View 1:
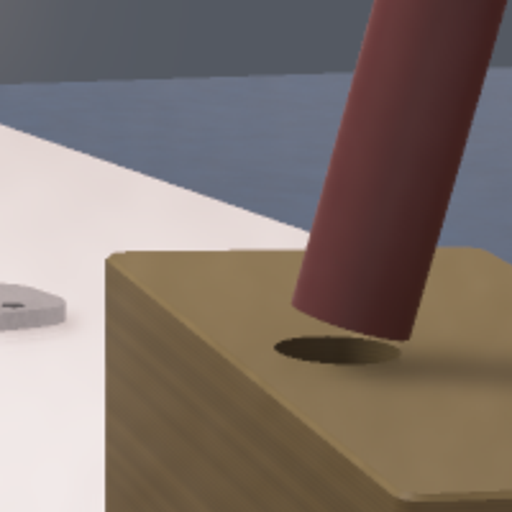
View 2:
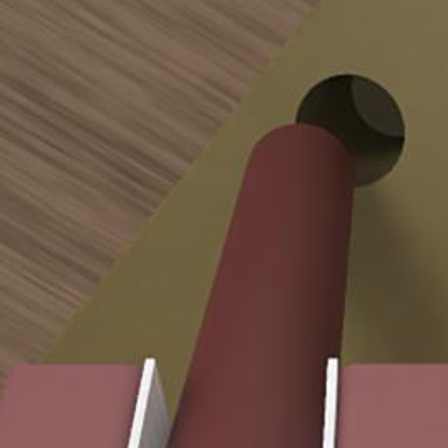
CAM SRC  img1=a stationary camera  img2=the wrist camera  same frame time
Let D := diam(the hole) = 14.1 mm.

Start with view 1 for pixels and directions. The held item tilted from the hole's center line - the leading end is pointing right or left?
Left
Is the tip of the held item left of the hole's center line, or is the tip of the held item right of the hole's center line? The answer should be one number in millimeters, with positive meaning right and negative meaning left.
1
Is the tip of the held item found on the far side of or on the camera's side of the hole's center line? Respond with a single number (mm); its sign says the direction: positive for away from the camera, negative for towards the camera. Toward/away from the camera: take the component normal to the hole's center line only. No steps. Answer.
-7
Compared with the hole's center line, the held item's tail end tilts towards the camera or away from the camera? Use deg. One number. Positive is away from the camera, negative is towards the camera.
3
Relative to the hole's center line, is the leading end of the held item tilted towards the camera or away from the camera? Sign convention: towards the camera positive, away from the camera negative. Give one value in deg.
3
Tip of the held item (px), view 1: (350, 320)
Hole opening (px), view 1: (338, 350)
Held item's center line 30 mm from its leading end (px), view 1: (428, 45)
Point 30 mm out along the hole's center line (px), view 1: (346, 71)
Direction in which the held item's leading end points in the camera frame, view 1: [-0.30, 0.90, 0.31]
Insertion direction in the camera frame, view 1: [-0.06, 0.92, 0.38]
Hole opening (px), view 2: (349, 131)
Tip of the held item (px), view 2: (300, 175)
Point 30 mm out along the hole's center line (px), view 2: (287, 186)
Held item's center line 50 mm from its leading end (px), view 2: (259, 405)
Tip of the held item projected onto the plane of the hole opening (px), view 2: (310, 167)
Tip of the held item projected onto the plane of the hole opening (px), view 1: (349, 364)
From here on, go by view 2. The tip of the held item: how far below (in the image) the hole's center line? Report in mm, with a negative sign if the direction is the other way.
5
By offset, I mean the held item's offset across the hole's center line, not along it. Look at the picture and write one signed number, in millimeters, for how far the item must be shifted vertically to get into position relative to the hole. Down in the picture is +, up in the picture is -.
-5 mm
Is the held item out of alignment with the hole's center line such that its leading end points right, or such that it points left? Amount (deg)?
Left, 10°
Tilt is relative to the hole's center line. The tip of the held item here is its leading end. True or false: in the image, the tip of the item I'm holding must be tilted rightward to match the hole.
True
